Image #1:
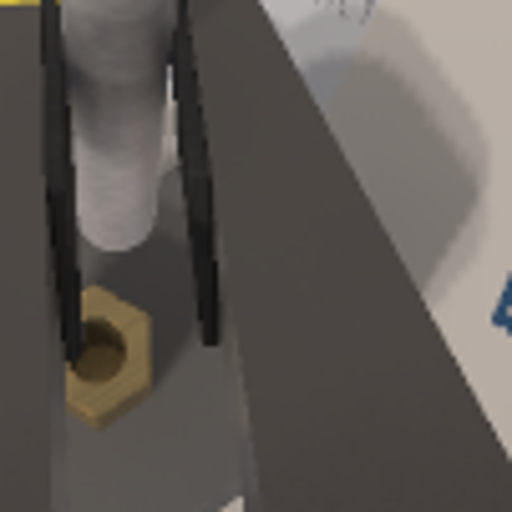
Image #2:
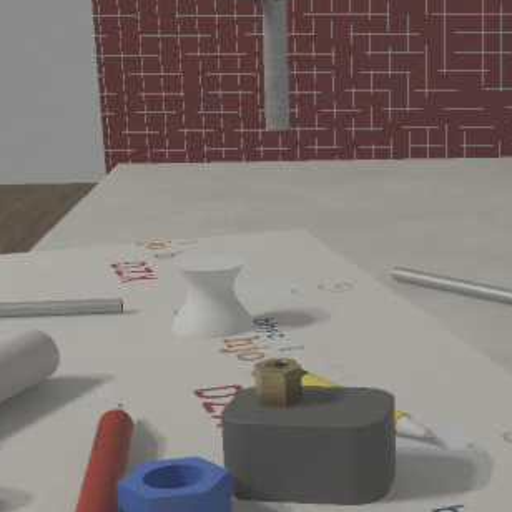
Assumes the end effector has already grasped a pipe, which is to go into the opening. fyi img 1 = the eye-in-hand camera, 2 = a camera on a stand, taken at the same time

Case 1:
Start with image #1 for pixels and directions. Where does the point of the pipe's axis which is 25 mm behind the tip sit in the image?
(116, 145)
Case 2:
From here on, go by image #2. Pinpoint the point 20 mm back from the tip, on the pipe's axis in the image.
(276, 68)
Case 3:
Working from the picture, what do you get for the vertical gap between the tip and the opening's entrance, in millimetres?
85
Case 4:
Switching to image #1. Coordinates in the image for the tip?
(116, 209)
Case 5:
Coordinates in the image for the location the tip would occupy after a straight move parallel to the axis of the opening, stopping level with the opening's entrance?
(133, 348)
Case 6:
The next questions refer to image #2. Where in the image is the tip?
(277, 128)
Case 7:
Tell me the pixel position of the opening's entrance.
(277, 364)
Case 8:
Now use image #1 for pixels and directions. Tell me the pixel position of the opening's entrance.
(95, 349)
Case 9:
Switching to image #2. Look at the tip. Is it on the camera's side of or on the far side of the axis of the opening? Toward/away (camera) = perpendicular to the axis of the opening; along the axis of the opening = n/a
Camera's side
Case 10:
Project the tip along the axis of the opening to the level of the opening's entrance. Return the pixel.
(288, 367)
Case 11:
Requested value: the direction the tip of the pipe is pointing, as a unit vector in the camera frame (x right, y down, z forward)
[-0.02, 0.95, 0.31]
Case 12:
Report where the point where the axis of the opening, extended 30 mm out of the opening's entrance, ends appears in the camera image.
(273, 283)
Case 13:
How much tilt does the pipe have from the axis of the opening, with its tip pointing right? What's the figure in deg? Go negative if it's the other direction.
-1
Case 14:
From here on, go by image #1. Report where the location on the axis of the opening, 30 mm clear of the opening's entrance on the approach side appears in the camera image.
(86, 310)
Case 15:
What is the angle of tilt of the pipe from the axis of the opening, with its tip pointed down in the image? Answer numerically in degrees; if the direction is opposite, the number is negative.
0
